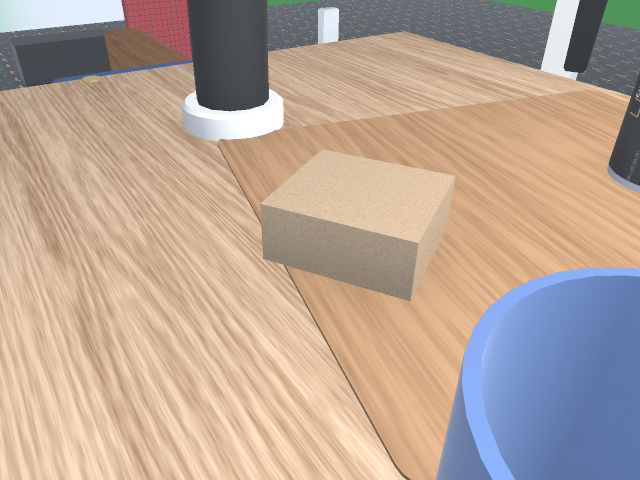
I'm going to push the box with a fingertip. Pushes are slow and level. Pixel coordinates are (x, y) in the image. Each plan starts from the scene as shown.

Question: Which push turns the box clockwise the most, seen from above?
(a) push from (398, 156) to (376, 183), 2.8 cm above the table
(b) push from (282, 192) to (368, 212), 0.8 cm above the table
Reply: (b)

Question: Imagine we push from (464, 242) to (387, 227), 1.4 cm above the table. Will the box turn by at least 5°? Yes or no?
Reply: No

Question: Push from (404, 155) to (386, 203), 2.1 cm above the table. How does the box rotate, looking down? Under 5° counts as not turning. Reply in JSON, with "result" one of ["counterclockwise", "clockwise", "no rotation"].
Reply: {"result": "clockwise"}

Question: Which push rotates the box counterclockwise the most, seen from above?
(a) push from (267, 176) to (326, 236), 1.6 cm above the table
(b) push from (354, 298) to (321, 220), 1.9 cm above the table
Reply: (a)

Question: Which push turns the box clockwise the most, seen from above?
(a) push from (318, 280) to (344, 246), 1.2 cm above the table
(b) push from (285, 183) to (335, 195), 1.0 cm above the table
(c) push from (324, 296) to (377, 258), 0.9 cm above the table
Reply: (b)

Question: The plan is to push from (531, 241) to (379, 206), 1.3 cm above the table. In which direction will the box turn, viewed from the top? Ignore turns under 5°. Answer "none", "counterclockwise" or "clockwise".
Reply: counterclockwise

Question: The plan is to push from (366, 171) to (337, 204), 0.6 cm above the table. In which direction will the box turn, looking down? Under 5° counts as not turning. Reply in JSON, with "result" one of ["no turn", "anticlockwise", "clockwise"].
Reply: {"result": "anticlockwise"}

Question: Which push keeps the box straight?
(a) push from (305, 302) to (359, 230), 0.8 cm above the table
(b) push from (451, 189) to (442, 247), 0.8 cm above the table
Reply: (a)
